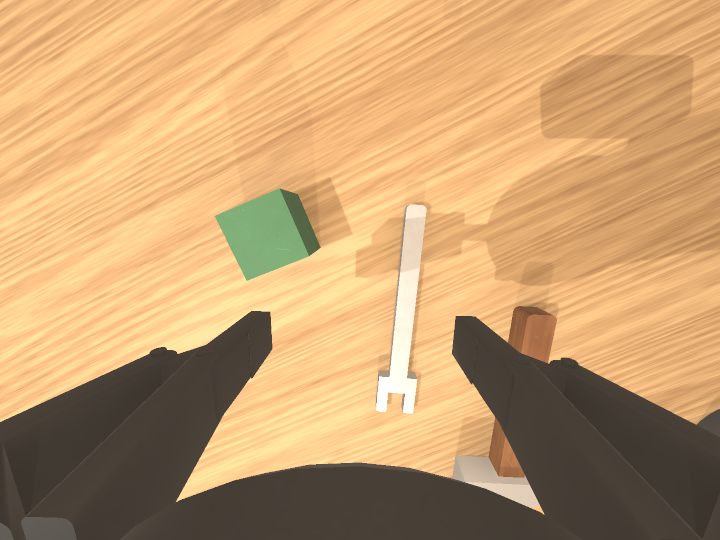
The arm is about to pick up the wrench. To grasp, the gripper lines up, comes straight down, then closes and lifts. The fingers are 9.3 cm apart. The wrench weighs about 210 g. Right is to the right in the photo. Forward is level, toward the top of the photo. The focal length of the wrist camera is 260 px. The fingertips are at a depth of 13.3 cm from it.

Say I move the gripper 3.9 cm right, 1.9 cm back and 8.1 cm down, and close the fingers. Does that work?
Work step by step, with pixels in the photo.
Open fingertips: [354, 310] and [466, 312]
Their height above the table: 0.6 cm
Way in: clear.
The fingers overlap it by 0.3 cm from their tips.
Width at the pads: 1.5 cm
Once gripped, the pads press on it head-on.
Weight: about 210 g
Center of mass: [402, 324], 1.3 cm horizontally from the middle of where it's gripped
The pads can hold that.
Answer: Yes.

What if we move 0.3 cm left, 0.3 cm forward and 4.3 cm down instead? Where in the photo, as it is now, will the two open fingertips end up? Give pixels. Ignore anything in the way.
[288, 298] and [427, 301]

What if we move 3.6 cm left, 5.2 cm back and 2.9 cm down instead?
[238, 382] and [378, 386]

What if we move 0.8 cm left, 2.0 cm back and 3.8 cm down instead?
[281, 334] and [420, 337]

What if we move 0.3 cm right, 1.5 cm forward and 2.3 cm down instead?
[289, 289] and [448, 293]
